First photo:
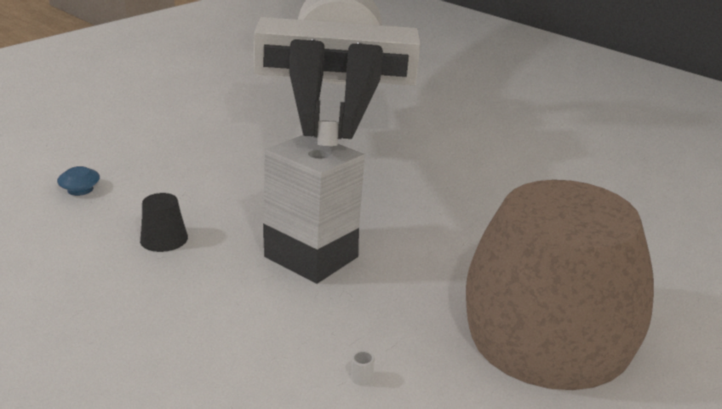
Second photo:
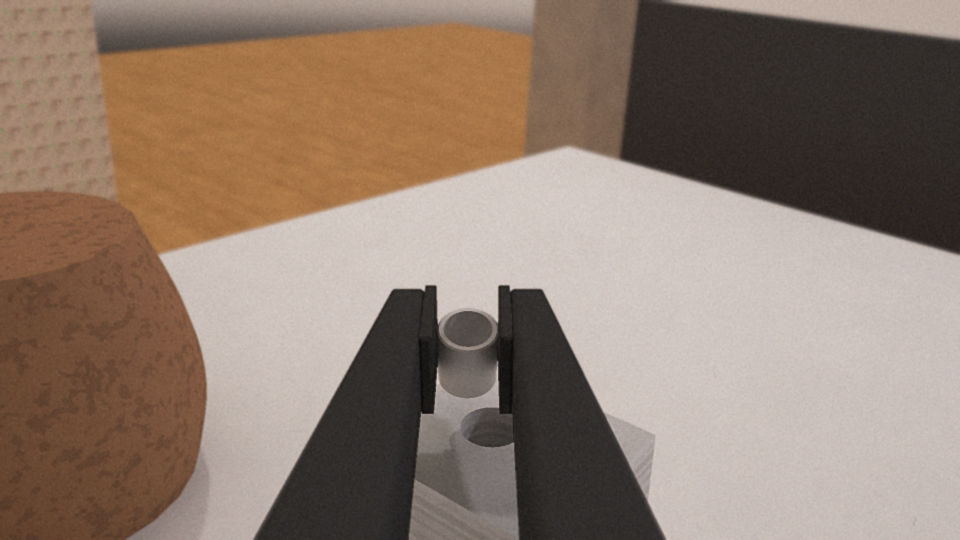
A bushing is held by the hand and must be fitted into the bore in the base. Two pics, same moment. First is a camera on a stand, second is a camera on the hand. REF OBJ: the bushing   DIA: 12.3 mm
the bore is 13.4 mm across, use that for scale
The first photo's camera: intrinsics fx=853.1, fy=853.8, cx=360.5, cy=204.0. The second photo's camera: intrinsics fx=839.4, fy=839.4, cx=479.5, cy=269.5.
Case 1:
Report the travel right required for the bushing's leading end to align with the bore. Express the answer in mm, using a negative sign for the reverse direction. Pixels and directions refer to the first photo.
-5

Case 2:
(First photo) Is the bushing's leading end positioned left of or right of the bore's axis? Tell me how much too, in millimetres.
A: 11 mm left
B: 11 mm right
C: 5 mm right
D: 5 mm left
C

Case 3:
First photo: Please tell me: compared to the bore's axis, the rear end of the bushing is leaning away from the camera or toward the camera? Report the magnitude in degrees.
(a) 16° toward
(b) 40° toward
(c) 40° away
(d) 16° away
d

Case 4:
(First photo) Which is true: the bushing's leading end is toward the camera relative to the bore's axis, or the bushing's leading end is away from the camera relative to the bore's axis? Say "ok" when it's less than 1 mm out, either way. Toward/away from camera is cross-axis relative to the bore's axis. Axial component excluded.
Toward
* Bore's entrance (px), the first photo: [318, 154]
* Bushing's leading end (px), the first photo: [327, 144]
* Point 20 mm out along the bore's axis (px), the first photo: [320, 124]
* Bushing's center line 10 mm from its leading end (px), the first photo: [328, 128]
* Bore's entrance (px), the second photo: [492, 426]
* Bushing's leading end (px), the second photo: [467, 375]
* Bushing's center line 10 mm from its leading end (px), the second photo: [467, 343]
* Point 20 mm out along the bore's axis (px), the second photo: [492, 345]
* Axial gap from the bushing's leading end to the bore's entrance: 9 mm
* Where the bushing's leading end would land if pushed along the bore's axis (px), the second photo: [467, 410]
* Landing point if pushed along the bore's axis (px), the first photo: [326, 158]

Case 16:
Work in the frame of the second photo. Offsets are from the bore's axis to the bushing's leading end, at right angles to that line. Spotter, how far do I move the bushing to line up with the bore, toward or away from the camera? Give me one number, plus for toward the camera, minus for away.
+5 mm
